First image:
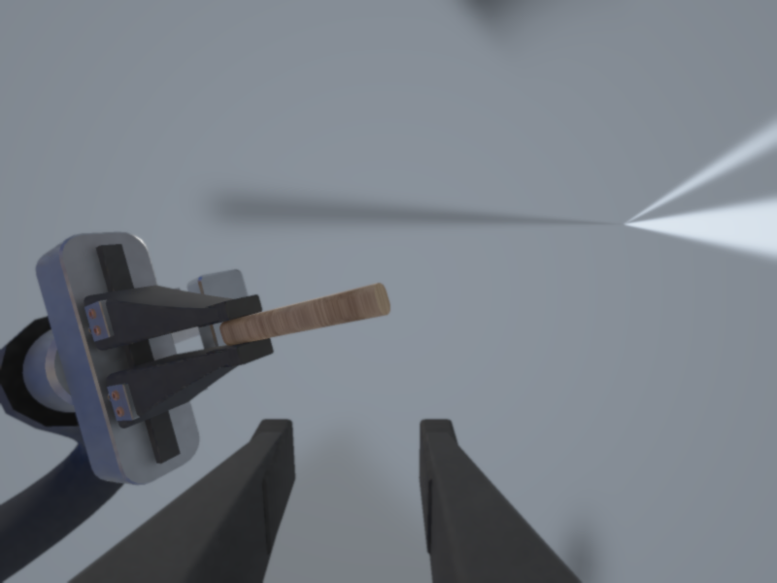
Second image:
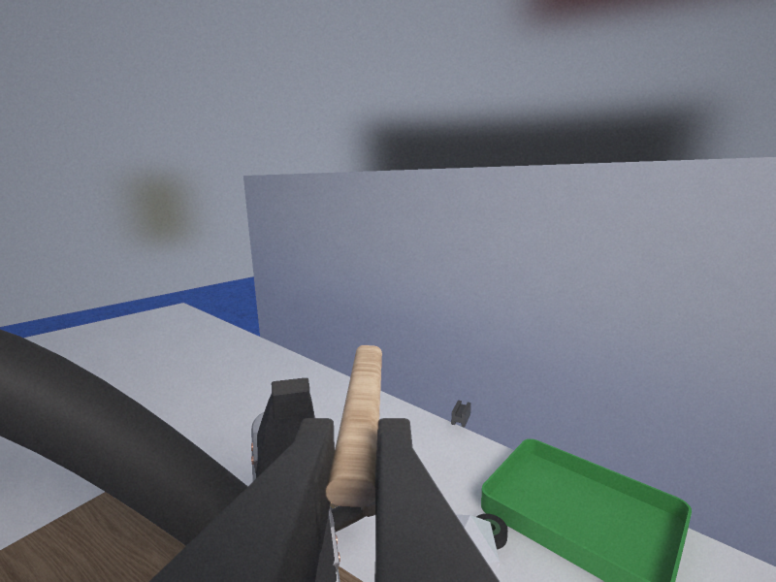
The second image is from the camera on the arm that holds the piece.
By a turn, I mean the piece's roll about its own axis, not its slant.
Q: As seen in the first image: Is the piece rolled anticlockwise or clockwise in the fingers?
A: Anticlockwise
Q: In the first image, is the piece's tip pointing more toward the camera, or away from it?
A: Toward
